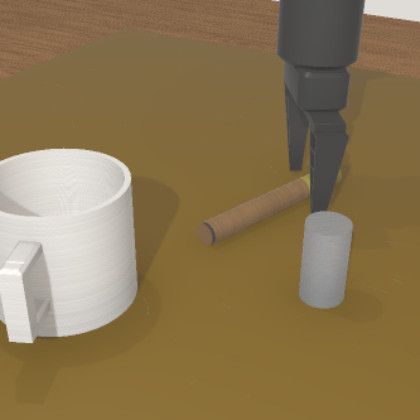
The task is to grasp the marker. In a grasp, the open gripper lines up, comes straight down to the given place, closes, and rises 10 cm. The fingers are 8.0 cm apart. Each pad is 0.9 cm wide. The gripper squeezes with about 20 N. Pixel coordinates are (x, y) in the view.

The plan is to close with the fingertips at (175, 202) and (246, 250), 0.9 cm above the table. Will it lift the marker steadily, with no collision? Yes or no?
Yes
